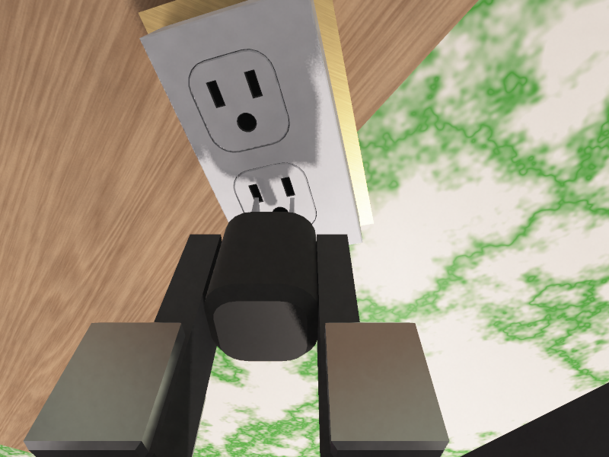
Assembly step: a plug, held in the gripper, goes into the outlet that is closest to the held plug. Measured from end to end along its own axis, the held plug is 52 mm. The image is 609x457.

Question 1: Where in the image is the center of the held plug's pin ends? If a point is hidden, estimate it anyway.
(275, 216)
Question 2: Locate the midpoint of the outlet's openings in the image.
(276, 201)
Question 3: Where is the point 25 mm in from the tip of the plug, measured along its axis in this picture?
(270, 262)
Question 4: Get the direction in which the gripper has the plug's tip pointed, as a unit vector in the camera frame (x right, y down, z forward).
[0.00, -0.61, 0.79]
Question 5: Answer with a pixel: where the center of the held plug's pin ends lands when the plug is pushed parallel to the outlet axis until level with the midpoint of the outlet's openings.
(277, 204)
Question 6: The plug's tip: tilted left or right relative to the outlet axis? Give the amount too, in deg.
left, 2.1 degrees
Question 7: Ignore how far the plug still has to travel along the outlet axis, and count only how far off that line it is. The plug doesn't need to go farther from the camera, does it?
No, it doesn't.
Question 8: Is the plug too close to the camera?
No.
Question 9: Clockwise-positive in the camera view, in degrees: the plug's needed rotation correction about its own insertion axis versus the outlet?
-14.7°
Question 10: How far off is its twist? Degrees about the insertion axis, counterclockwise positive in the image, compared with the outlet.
-14.7
